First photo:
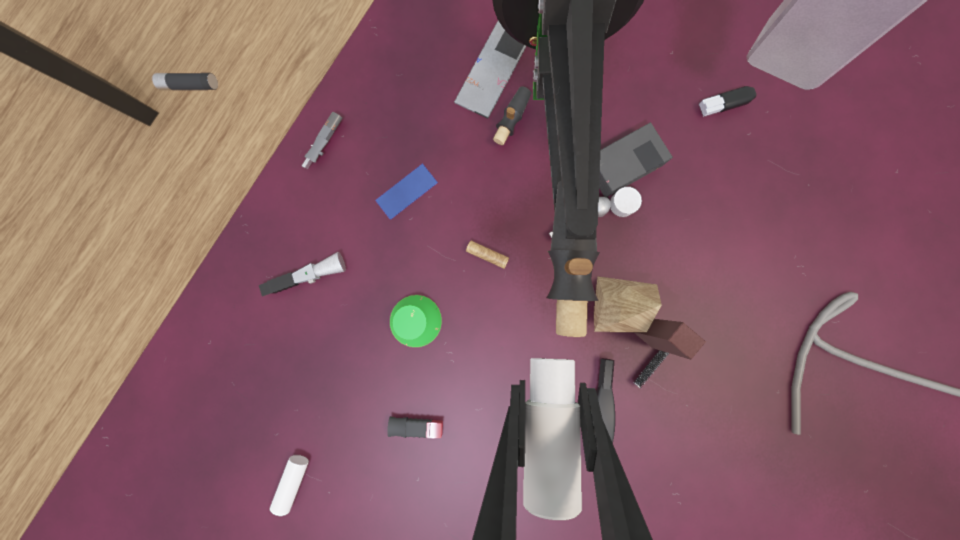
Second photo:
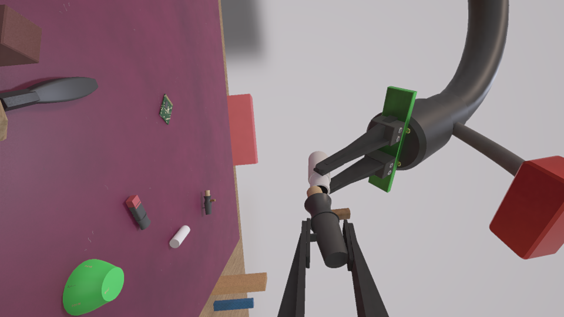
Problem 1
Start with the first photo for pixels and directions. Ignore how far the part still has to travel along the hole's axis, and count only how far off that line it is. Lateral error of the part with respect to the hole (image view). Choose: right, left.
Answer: Right
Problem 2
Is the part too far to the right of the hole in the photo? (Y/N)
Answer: Y
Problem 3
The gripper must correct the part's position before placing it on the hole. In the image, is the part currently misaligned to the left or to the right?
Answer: To the right
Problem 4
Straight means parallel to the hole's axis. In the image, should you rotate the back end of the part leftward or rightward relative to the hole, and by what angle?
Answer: Leftward, 2°
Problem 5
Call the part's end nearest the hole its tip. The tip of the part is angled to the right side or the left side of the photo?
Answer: It is angled to the left side.
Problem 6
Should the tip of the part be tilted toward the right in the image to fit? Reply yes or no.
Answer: yes
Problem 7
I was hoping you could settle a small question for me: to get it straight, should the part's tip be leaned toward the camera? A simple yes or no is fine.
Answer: Yes
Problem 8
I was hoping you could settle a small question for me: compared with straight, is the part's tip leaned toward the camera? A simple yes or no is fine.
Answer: No
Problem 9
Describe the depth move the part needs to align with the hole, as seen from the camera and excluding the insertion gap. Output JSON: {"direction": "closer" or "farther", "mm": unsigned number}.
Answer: {"direction": "closer", "mm": 5.0}
